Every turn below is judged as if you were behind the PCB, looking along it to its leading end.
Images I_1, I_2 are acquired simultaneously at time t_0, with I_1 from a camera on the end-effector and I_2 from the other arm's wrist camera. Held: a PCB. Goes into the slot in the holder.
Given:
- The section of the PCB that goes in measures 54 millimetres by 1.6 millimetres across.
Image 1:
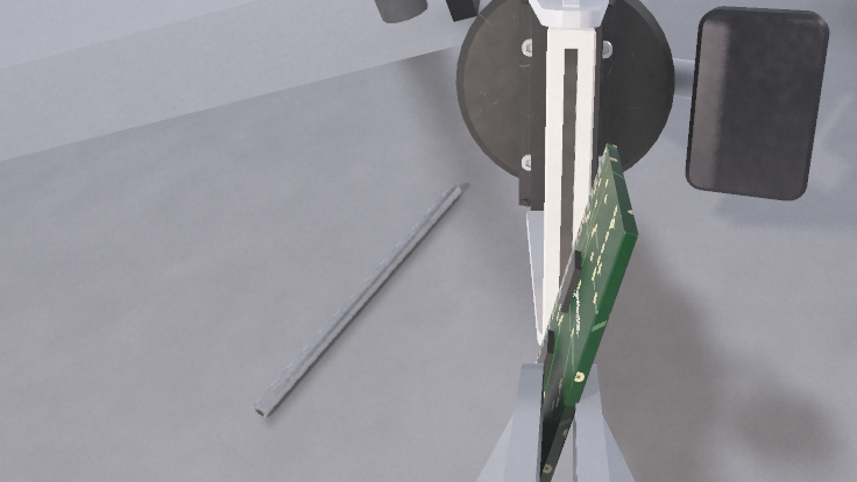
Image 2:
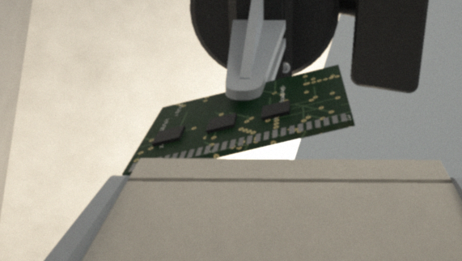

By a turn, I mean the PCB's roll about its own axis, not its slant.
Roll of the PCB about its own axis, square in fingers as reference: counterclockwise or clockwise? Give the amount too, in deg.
15 degrees clockwise
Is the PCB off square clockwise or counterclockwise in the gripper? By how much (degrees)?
15 degrees clockwise
